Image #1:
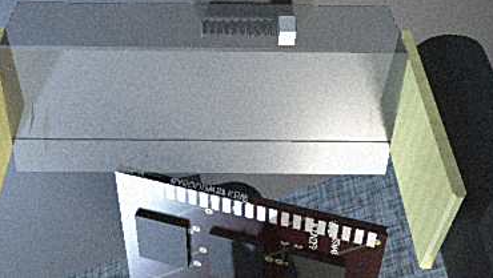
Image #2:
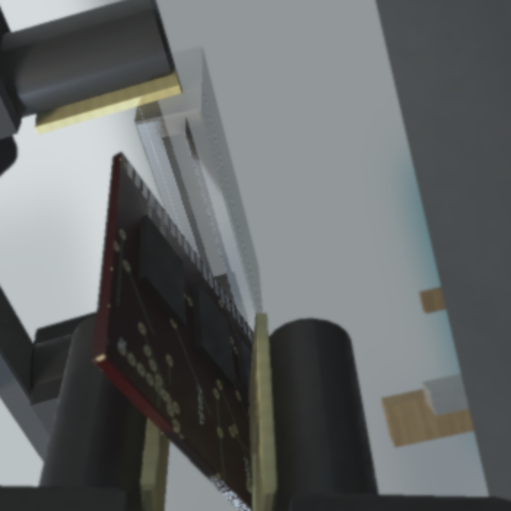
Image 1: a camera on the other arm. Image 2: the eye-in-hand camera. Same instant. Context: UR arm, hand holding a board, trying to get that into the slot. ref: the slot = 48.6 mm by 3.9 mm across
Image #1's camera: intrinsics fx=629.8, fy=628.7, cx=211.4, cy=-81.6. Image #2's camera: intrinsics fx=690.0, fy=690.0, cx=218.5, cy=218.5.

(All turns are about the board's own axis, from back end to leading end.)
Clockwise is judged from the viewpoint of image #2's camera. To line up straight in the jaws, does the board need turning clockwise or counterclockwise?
Clockwise
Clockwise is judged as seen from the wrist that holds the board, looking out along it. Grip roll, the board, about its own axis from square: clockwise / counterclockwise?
Counterclockwise
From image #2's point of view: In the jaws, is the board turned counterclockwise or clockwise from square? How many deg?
Counterclockwise, 30 deg
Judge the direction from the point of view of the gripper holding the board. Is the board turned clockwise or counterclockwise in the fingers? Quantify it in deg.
Counterclockwise, 30 deg
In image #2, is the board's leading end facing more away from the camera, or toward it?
Away
